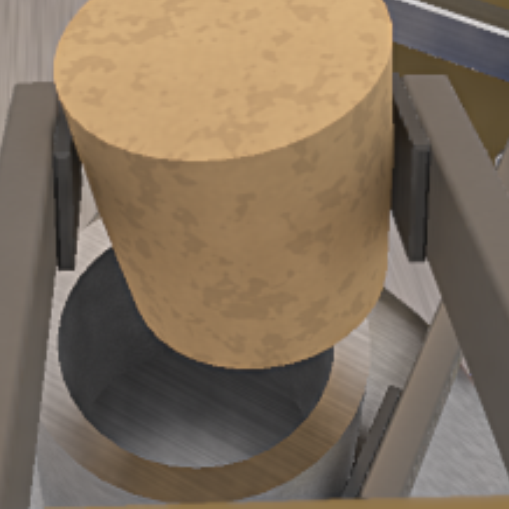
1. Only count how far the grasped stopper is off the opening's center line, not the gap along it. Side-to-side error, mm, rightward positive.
5 mm

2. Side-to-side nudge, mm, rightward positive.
-5 mm

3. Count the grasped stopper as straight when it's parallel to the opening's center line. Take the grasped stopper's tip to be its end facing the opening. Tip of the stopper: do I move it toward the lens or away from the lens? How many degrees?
Away from the lens, 9°

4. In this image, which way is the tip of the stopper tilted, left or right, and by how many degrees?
Right, 9 degrees

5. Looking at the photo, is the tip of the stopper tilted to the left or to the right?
To the right.
